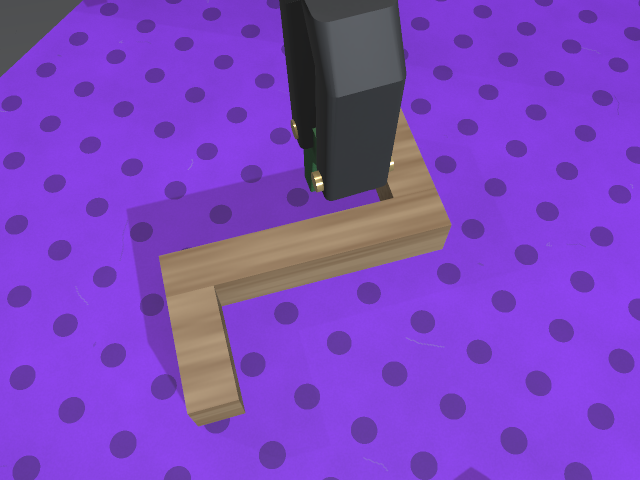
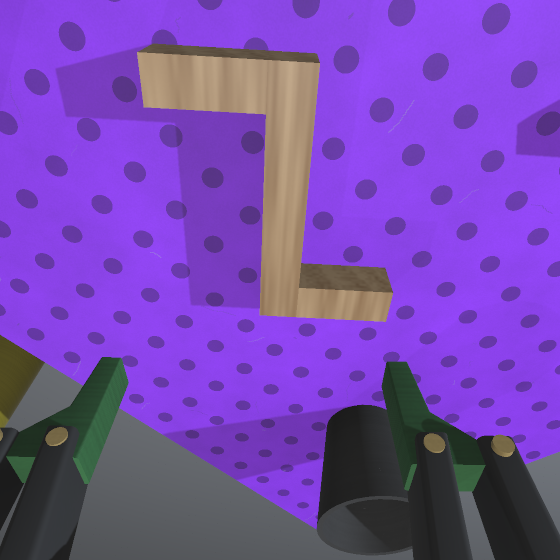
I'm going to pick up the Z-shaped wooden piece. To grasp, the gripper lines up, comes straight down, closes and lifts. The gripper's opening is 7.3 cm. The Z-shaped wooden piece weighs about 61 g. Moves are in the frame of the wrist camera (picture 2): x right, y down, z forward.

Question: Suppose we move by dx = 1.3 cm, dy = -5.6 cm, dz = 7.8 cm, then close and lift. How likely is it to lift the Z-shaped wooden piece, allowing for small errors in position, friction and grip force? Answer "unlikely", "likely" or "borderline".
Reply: borderline

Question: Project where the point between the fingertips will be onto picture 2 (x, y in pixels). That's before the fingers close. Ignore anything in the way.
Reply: [292, 214]

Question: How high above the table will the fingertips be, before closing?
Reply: 2.2 cm

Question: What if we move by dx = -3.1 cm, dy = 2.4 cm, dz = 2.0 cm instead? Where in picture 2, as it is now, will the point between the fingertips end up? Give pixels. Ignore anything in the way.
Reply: [161, 433]

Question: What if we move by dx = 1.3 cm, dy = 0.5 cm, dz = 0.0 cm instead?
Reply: [299, 389]
